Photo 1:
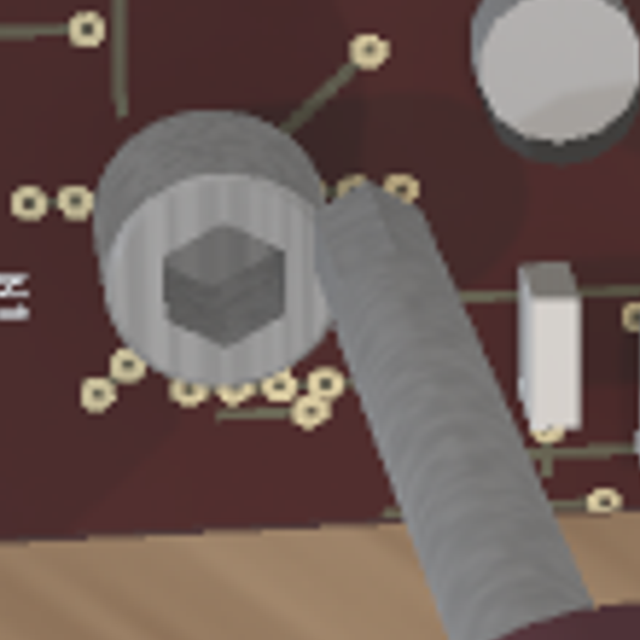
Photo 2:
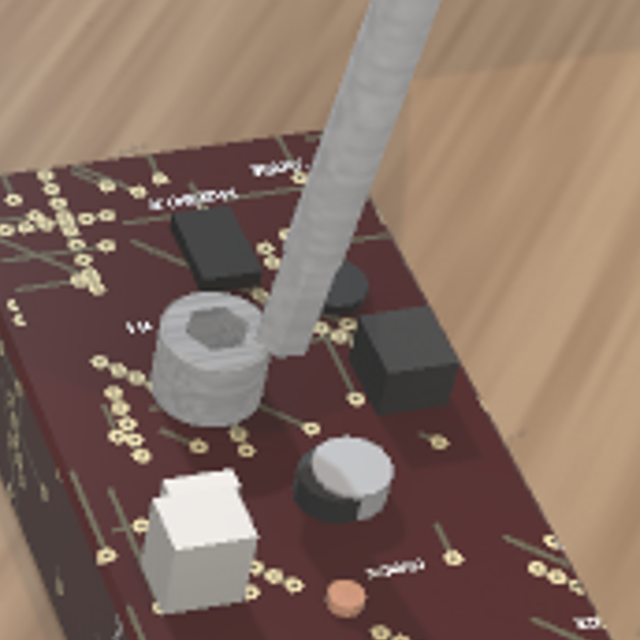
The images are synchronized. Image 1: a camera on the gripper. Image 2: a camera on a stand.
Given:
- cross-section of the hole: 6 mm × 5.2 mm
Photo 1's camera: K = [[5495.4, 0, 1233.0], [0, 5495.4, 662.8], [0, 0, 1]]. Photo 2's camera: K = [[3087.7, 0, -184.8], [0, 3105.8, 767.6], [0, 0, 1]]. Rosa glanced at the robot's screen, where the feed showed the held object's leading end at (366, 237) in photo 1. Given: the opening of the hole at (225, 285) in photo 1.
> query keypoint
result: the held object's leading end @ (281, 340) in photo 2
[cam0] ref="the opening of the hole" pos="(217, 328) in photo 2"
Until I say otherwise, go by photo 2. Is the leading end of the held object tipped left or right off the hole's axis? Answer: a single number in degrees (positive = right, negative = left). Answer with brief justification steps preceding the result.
Leading end at (281, 340)
30 mm back along its center line: (382, 64)
If it were straight, that would be at (341, 65)
The difference has a component of 40.0 px right
At about 12.57 px/mm, that's 40.0 / 12.57 = 3.2 mm
Its back end leans asin(3.2 / 30) = 6° that way, so its leading end points left
Answer: -6
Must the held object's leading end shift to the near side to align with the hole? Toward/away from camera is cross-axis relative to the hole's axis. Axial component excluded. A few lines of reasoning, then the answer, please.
Photo 2: leading end at (281, 340), hole at (217, 328)
Photo 1: leading end at (366, 237), hole at (225, 285)
Let g be the gap along the axis, d the offset away from photo 2's camera, and s the offset to the right in photo 2
s ≈ 5.7 mm
In photo 2 it looks -0.1 mm out along the axis: 0.74 g + 0.67 d - 0.01 s = -0.1
In photo 1 it looks -0.8 mm out along the axis: 0.43 g - 0.55 d - 0.71 s = -0.8
Solving: g = 3.1 mm, d = -3.5 mm
Answer: No
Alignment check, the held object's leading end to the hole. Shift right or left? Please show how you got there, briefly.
Leading end at (281, 340), hole at (217, 328)
Gap along the axis ≈ 3.1 mm
Pushed straight in, it lands at (275, 366)
Its miss has a component of 64.9 px right
Scale that way ≈ 11.32 px/mm
Offset = 64.9 / 11.32 = 5.7 mm
Answer: Left
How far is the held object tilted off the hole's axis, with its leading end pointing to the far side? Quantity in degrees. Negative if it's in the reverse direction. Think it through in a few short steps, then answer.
If it were straight, the held object would be seen about 48° from end-on
It's seen about 51° from end-on
Its back end leans 51 - 48 = 3° to the far side, so its leading end points to the near side
Answer: -3
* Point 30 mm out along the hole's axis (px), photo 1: (297, 614)
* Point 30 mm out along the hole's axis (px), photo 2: (270, 56)
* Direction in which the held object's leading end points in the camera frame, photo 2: [-0.16, 0.63, 0.76]
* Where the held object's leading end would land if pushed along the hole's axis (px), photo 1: (358, 207)
